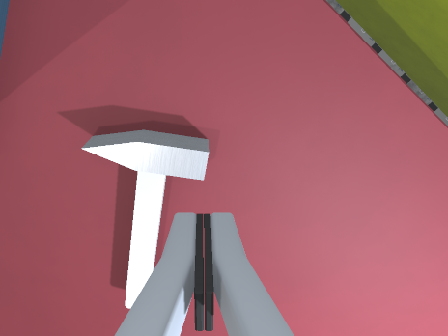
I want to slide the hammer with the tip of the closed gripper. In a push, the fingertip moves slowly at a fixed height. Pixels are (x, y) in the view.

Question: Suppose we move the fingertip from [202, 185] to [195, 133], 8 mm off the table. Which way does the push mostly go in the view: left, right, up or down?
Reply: up

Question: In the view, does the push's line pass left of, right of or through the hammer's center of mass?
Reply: Right of it

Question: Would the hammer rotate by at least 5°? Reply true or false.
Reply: true
